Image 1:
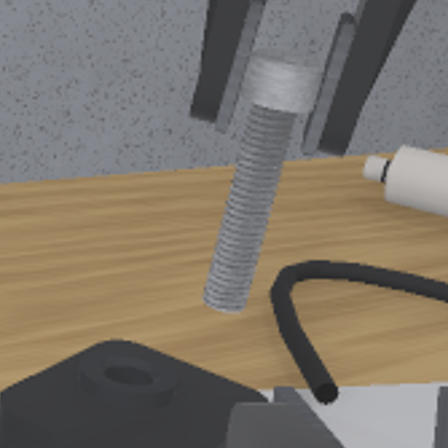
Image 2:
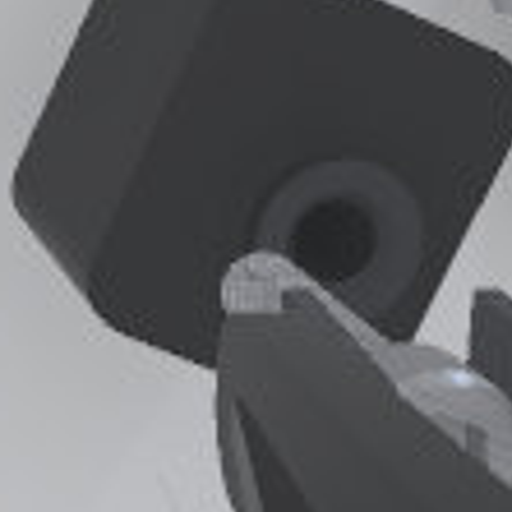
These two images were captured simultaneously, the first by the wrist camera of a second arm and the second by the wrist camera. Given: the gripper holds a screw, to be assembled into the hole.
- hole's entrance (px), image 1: (129, 370)
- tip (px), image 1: (223, 303)
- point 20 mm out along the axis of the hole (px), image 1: (146, 271)
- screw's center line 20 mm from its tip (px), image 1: (250, 199)
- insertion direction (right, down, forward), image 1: [-0.10, 0.92, 0.38]
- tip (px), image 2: (260, 290)
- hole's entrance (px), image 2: (339, 244)
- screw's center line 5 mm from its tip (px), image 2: (275, 304)
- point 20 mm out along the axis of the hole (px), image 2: (419, 299)
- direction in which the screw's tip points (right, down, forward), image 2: [-0.04, -0.18, 0.98]
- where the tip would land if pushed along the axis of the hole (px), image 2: (207, 244)
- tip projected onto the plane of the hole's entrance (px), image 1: (206, 387)
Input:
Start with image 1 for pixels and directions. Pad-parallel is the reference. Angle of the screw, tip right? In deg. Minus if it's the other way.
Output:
2
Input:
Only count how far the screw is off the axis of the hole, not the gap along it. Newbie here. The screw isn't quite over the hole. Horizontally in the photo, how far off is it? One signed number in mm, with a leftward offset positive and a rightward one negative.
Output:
-14.5 mm
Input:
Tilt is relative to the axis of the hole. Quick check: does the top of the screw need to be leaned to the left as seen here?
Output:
Yes.
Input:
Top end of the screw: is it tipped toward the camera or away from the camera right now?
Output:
toward
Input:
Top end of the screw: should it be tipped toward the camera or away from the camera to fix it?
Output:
away
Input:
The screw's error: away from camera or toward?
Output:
Toward the camera.
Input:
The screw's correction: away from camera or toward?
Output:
Away from the camera.
